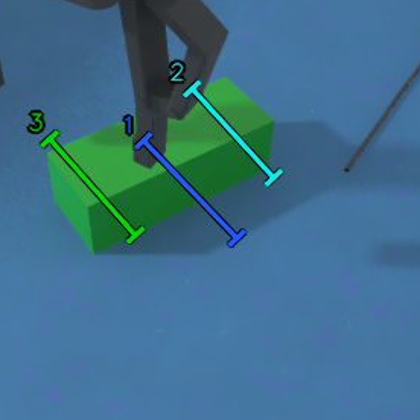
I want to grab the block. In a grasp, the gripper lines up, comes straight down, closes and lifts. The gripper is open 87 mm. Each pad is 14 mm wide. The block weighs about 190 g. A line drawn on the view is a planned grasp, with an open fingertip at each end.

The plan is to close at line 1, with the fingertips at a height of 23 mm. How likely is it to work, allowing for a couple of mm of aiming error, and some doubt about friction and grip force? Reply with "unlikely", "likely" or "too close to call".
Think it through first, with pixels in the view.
Open fingertips: (143, 140) and (236, 238)
Way in: a finger hits the block at (132, 124).
Answer: unlikely
